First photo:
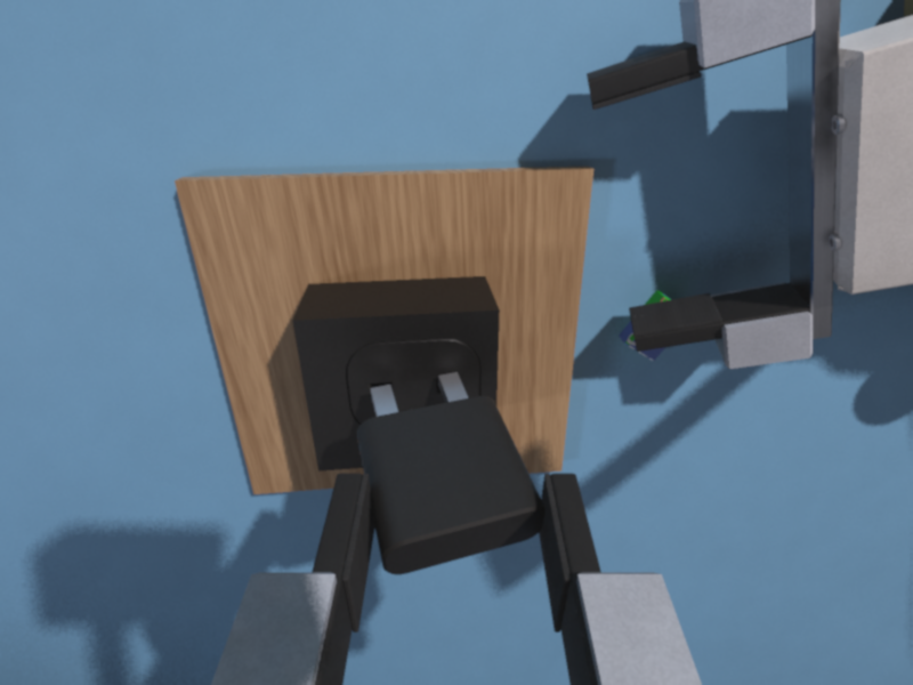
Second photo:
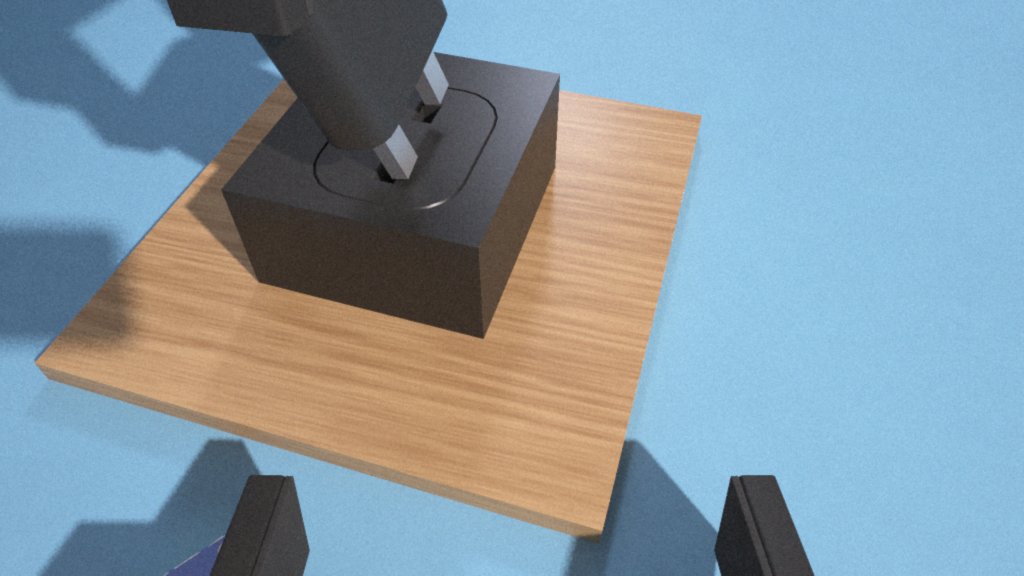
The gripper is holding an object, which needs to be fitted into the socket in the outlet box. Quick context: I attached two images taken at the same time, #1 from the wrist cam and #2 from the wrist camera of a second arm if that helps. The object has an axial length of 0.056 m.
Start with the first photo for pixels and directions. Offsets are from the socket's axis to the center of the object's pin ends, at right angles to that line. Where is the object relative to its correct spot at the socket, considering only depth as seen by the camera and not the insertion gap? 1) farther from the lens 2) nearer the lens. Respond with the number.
2
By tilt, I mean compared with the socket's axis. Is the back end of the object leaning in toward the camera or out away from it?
away
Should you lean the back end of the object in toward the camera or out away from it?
toward
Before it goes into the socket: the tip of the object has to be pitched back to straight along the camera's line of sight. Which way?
Away from the lens
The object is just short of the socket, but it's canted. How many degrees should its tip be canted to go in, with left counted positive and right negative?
-11°
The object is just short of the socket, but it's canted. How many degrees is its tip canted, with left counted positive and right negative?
+11°
